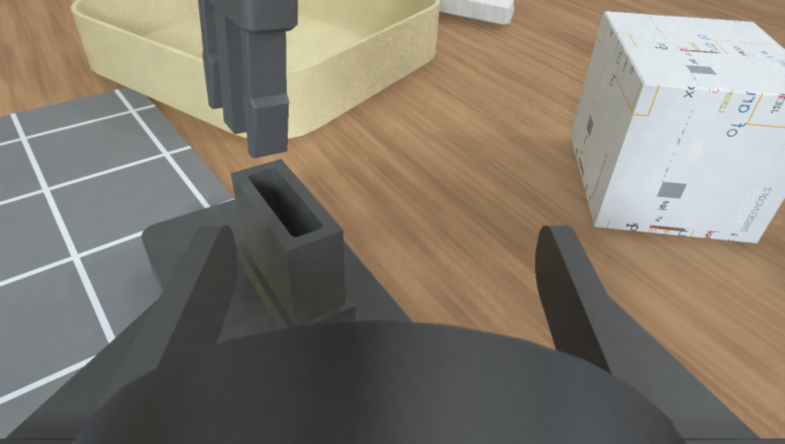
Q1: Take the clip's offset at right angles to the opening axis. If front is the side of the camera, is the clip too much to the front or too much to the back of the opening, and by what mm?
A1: Too much to the front, 6.9 mm.
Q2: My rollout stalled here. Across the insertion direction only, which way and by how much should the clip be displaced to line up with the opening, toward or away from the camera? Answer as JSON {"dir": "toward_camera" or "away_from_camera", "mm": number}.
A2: {"dir": "away_from_camera", "mm": 6.9}
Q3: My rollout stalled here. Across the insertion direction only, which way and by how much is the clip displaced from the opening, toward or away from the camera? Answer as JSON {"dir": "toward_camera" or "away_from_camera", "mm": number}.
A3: {"dir": "toward_camera", "mm": 6.9}
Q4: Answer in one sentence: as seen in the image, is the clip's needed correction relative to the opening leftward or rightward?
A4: Its needed correction is rightward.
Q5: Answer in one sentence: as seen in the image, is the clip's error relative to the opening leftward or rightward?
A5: Its error is leftward.
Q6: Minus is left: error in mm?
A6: -6.6 mm
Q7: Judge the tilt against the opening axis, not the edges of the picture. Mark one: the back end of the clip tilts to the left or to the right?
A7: right
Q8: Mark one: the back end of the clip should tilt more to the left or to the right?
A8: left
